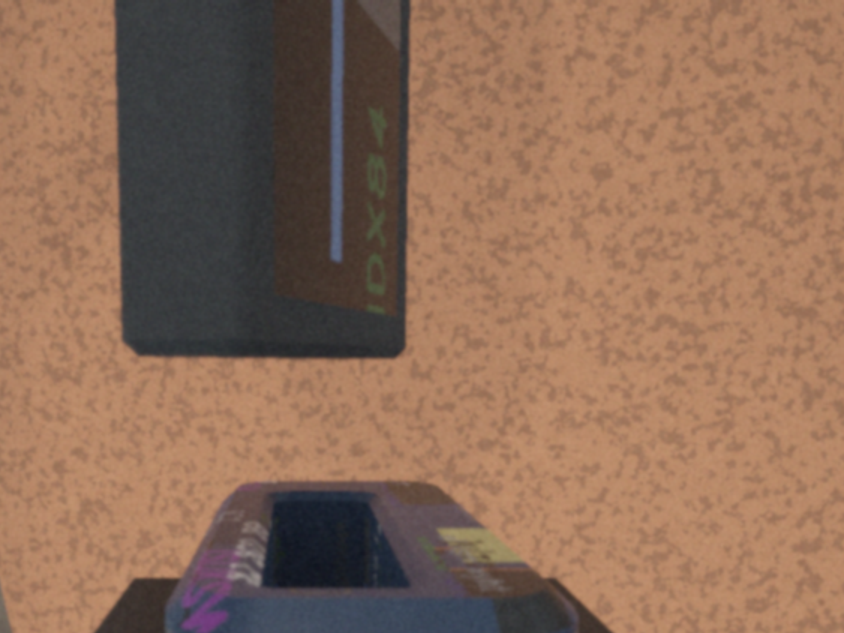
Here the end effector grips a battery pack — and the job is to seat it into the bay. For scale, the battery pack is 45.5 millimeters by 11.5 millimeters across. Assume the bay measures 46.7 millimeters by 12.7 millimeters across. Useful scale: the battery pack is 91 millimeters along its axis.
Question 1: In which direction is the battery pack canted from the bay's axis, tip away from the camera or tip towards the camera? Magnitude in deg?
0 degrees

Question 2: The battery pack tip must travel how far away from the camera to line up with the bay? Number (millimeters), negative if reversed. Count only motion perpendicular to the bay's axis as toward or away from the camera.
1.6

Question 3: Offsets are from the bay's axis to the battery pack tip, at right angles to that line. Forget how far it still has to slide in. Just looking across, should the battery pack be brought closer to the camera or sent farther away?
farther away

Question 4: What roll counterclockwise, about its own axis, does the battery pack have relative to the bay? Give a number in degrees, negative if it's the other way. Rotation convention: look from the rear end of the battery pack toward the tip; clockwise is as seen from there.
-23

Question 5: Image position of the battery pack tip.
(293, 358)

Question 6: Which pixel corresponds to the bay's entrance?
(327, 526)

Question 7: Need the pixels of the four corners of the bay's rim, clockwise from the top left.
(273, 492), (367, 492), (419, 584), (257, 584)

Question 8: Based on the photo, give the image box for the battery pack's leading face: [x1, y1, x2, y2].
[136, 356, 395, 359]

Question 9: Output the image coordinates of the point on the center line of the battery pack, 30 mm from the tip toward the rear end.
(293, 51)

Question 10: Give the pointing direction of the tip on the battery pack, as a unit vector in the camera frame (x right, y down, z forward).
[0.00, 0.99, 0.10]

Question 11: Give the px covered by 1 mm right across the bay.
9.4

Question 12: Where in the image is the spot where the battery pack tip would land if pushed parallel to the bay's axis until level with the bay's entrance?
(293, 529)

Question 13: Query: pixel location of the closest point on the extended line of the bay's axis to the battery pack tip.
(327, 358)

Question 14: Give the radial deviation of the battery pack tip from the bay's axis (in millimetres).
3.9 mm
